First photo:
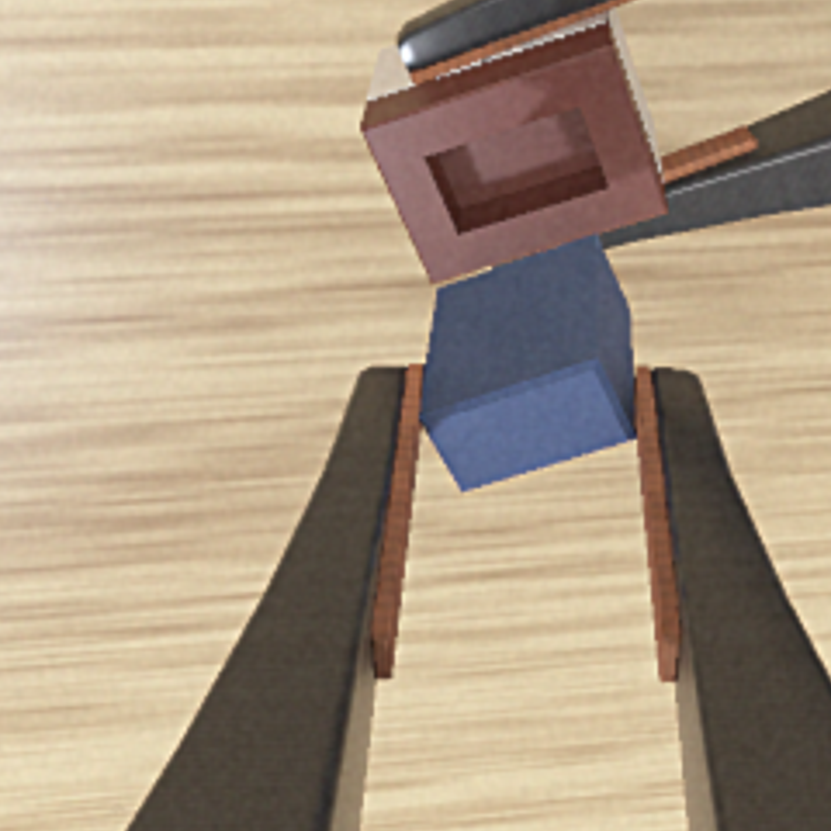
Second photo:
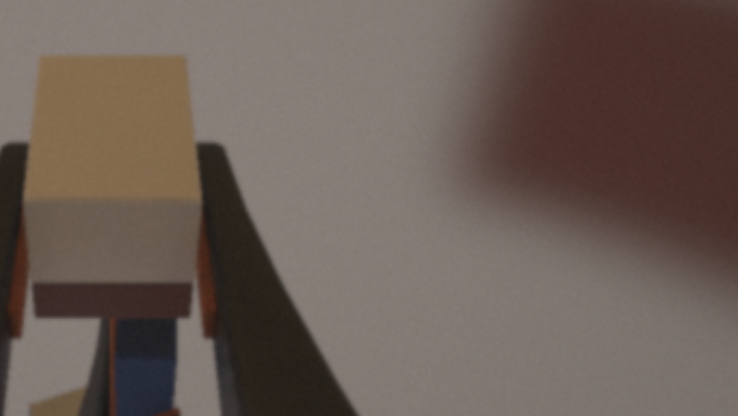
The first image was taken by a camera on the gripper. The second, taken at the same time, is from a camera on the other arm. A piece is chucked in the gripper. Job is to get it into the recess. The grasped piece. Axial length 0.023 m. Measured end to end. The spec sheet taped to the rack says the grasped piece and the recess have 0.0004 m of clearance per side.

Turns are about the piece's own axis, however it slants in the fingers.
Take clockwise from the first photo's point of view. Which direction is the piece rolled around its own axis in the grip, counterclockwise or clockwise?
Counterclockwise
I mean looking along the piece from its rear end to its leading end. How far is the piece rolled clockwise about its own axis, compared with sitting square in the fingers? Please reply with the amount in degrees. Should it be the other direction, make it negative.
-24
